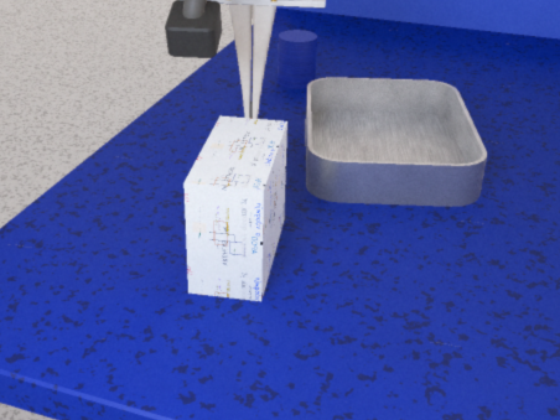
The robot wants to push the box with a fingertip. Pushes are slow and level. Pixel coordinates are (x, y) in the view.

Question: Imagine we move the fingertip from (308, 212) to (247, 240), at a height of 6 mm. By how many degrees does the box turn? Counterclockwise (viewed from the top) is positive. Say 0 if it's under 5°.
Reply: 31
